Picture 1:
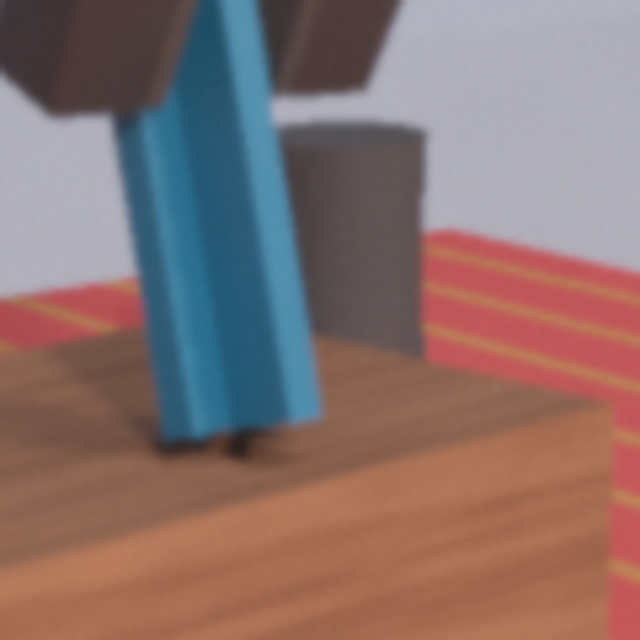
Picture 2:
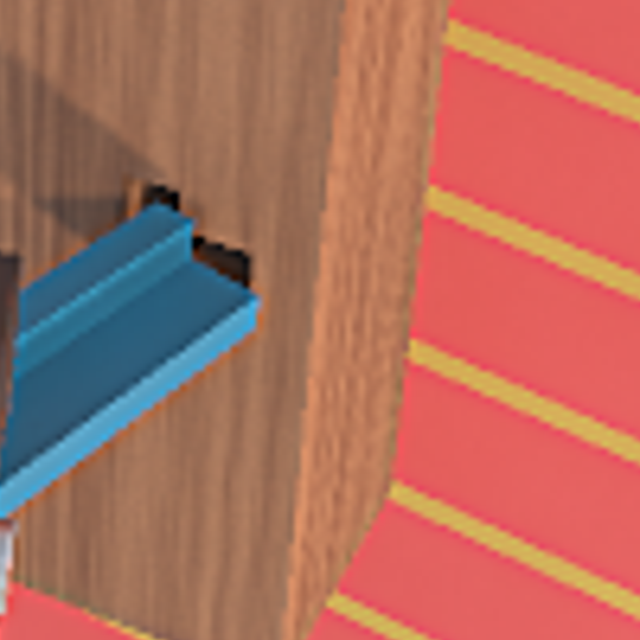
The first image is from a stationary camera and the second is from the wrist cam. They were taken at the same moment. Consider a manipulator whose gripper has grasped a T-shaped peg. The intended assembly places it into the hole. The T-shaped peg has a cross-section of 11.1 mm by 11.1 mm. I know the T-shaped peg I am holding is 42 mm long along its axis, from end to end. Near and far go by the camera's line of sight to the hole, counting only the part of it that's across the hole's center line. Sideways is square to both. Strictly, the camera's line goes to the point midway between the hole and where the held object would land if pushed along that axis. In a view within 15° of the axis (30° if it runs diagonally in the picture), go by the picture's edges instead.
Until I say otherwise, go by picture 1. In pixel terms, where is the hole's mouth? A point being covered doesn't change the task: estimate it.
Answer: [232, 448]
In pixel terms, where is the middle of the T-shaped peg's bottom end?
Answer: [260, 423]
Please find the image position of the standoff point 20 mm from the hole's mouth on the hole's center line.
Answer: [229, 204]
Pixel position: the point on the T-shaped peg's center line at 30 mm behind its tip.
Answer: [198, 49]
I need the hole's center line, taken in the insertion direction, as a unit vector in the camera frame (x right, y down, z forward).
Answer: [0.02, 0.96, 0.28]
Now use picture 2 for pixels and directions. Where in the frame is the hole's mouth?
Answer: [184, 256]
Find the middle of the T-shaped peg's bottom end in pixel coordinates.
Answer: [204, 283]
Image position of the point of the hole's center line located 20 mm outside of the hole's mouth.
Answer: [72, 389]
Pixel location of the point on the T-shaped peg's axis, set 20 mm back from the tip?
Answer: [43, 397]
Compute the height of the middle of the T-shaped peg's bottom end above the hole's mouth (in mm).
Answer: 2.7 mm
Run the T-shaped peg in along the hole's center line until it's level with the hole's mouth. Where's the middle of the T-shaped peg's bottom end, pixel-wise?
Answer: [218, 266]
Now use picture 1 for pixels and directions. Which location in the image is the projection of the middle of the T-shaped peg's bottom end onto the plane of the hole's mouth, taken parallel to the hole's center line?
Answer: [260, 456]
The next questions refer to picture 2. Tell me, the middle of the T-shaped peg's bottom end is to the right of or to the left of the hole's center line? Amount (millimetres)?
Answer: Right, 2.8 mm
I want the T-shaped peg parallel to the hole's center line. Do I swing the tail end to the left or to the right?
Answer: Right
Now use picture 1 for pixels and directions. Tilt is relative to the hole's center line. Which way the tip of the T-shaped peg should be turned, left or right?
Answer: It should be turned to the left.
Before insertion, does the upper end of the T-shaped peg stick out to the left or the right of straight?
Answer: left
